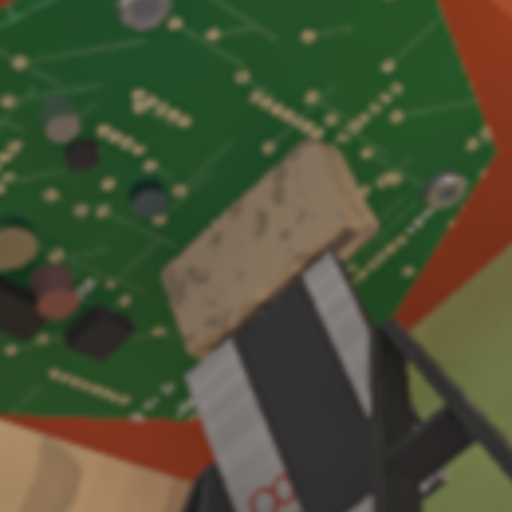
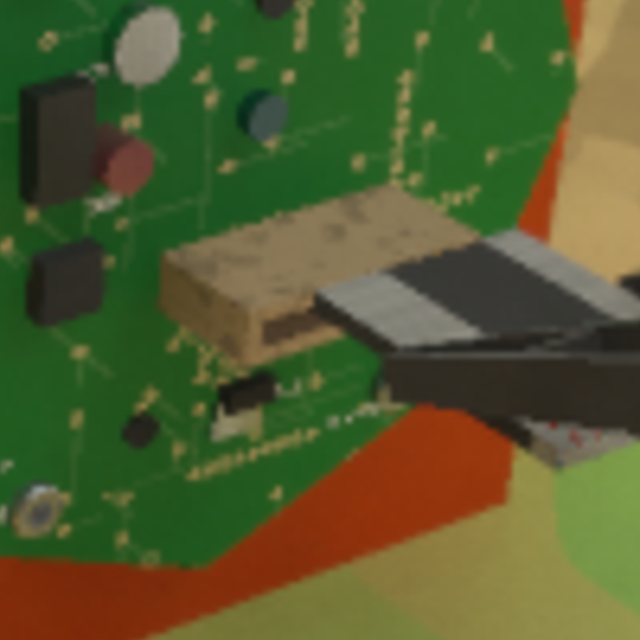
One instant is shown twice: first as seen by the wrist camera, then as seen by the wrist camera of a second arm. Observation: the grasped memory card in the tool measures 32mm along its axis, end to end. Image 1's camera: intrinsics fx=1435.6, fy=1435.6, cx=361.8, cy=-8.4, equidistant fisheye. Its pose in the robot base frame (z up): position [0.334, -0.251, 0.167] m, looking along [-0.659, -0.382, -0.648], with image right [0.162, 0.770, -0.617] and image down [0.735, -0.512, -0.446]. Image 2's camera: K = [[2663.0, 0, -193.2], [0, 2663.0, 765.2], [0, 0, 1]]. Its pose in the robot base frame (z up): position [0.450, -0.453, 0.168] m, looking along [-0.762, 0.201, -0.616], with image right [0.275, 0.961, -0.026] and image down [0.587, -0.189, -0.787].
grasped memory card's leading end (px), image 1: [261, 317]
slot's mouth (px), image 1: [282, 293]
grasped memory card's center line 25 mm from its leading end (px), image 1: [336, 490]
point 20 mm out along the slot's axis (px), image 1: [337, 420]
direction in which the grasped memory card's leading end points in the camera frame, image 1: [-0.36, -0.59, 0.72]
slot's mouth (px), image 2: [365, 301]
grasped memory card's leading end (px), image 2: [414, 268]
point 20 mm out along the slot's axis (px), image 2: [509, 391]
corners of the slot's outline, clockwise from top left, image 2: [262, 322], [467, 255], [463, 281], [260, 348]
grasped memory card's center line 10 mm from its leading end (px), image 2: [488, 313]
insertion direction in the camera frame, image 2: [-0.50, -0.52, 0.69]
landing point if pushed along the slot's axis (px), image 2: [369, 241]
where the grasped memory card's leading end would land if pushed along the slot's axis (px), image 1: [245, 278]
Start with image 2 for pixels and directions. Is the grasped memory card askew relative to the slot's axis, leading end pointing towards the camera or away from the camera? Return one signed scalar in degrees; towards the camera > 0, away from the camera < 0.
0.8
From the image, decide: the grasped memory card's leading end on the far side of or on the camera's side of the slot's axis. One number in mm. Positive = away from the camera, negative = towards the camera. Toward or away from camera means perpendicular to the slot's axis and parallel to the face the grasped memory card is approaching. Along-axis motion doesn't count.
-4.1
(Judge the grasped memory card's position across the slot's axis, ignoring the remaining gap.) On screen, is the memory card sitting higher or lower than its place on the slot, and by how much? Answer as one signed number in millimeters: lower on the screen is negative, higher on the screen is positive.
+4.8 mm
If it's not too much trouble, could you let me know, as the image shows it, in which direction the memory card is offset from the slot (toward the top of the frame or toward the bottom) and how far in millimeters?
Toward the top of the frame, 4.8 mm
